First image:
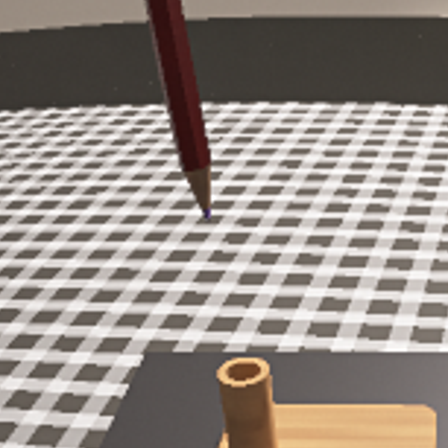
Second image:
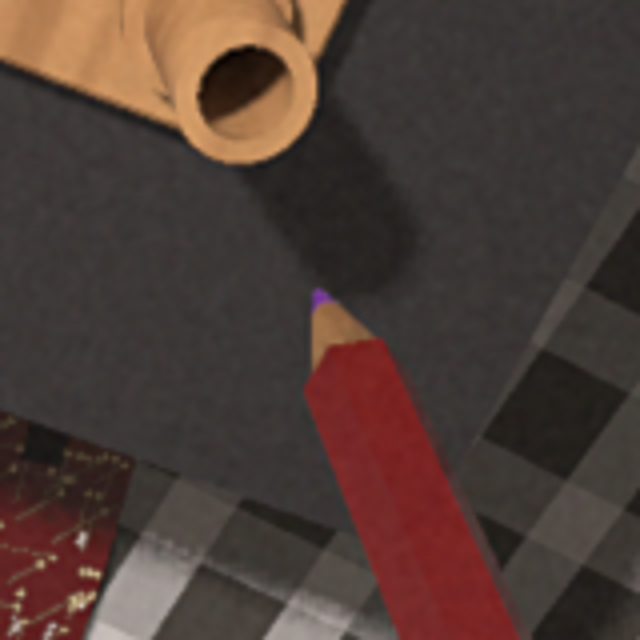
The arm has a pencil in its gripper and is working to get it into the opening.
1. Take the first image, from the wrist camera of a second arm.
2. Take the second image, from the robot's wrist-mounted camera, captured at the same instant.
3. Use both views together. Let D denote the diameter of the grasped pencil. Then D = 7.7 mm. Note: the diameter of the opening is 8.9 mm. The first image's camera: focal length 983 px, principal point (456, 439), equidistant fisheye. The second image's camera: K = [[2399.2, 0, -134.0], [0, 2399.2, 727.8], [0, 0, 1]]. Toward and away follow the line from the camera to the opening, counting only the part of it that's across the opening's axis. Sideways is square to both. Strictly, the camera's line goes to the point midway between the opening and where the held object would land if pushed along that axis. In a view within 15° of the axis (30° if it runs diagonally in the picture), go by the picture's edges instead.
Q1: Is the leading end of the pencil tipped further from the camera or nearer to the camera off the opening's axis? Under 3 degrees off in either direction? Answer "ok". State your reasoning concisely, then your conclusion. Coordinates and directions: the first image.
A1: If it were straight, the pencil would be seen about 67° from end-on
It's seen about 65° from end-on
Its rear end leans 67 - 65 = 2° nearer to the camera, so its leading end points further from the camera
So: ok
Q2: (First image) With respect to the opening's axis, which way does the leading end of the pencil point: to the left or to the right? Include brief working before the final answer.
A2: Leading end at (208, 221)
30 mm back along its center line: (181, 98)
If it were straight, that would be at (195, 94)
The difference has a component of 13.4 px to the left
At about 4.73 px/mm, that's 13.4 / 4.73 = 2.8 mm
Its rear end leans asin(2.8 / 30) = 5° that way, so its leading end points to the right
So: right
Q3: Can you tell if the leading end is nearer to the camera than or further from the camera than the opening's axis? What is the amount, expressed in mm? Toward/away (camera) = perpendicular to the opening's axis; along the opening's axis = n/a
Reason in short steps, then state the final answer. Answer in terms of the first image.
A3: The first image: leading end at (208, 221), opening at (243, 371)
The second image: leading end at (318, 294), opening at (245, 93)
Let g be the gap along the axis, d the offset away from the first image's camera, and s the offset to the right in the first image
s ≈ -3.9 mm
In the first image it looks 34.4 mm out along the axis: 0.85 g + 0.52 d = 34.4
In the second image it looks -2.0 mm across the axis (right is positive): -0.8 d + 0.6 s = -2.0
Solving: g = 40.7 mm, d = -0.4 mm
So: 0.4 mm nearer
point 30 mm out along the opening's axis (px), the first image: (230, 261)
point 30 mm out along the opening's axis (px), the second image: (300, 199)
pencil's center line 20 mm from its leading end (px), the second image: (372, 421)
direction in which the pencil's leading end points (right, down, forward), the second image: [-0.04, -0.59, 0.80]
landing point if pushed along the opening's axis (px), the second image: (242, 136)
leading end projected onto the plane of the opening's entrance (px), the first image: (227, 374)
